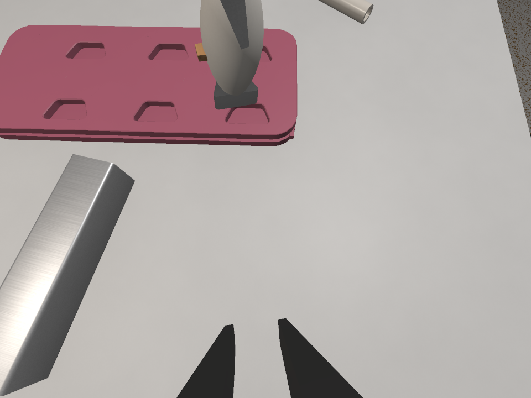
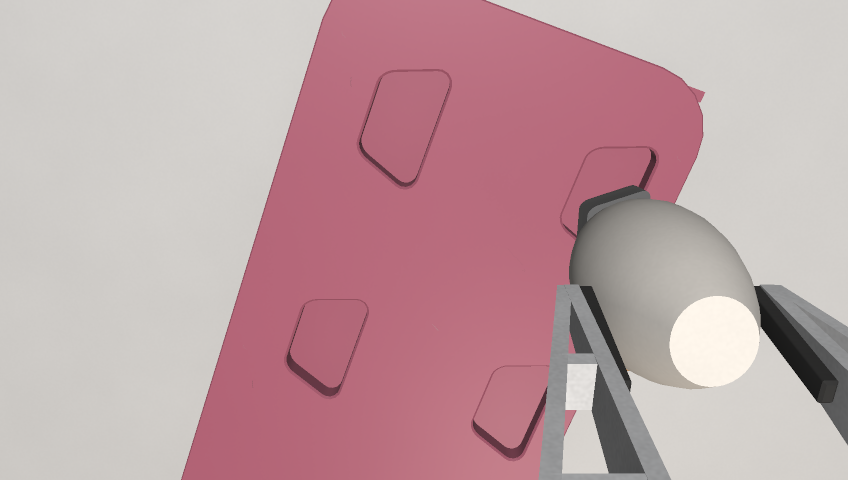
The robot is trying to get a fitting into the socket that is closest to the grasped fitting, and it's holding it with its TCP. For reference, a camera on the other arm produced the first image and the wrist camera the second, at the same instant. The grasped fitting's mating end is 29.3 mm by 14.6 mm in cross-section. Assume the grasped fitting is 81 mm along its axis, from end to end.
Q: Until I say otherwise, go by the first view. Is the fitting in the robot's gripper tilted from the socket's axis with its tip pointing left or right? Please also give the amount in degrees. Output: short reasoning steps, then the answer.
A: Tip at (234, 98)
30 mm back along its center line: (233, 62)
If it were straight, that would be at (228, 63)
The difference has a component of 5.3 px right
At about 1.71 px/mm, that's 5.3 / 1.71 = 3.1 mm
Its rear end leans asin(3.1 / 30) = 6° that way, so its tip points left
Answer: left, 6°

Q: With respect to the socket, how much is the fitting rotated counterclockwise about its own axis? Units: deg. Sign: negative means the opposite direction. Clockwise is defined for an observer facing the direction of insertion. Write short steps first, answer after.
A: Across its tip, its midline runs from (215, 101) to (253, 95)
Matched to the socket, that would run from (214, 97) to (254, 100)
So it's rolled about 18° counterclockwise
Answer: +18

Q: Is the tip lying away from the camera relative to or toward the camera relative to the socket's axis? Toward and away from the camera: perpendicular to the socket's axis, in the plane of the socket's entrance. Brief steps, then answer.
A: The first view: tip at (234, 98), socket at (247, 112)
The second view: tip at (604, 240), socket at (605, 197)
Let g be the gap along the axis, d the offset away from the first view's camera, and s the offset to the right in the first view
s ≈ -7.9 mm
In the first view it looks 10.1 mm out along the axis: 0.61 g + 0.79 d + 0.02 s = 10.1
In the second view it looks 8.3 mm out along the axis: 0.31 g - 0.73 d - 0.61 s = 8.3
Solving: g = 14.8 mm, d = 1.5 mm
Answer: away

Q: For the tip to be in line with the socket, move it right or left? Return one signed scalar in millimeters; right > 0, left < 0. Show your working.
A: Tip at (234, 98), socket at (247, 112)
Gap along the axis ≈ 15.0 mm
Pushed straight in, it lands at (237, 112)
Its miss has a component of 10.5 px left
Scale that way ≈ 1.33 px/mm
Offset = 10.5 / 1.33 = 7.9 mm
Answer: +7.9
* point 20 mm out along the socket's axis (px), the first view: (245, 93)
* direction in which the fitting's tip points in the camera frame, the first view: [-0.09, 0.35, 0.93]
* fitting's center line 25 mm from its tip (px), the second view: (626, 261)
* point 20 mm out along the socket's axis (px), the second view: (620, 216)
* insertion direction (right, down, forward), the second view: [0.04, -0.29, 0.96]
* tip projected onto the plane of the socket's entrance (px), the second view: (593, 224)

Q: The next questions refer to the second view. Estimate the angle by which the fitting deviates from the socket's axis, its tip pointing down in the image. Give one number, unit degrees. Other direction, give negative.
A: +6

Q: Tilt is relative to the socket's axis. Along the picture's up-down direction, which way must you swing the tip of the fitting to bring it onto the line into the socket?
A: Upward

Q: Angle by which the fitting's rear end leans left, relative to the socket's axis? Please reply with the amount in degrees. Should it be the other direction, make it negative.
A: 0

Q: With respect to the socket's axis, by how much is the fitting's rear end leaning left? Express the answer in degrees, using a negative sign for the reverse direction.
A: 0
